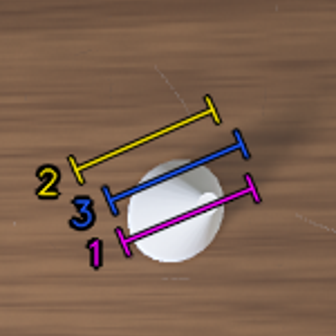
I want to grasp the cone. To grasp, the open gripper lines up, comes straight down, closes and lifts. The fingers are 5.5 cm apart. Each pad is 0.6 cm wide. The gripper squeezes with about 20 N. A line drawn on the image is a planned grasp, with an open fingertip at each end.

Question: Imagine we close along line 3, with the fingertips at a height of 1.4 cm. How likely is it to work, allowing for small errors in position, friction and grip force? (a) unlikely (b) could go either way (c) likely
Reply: a
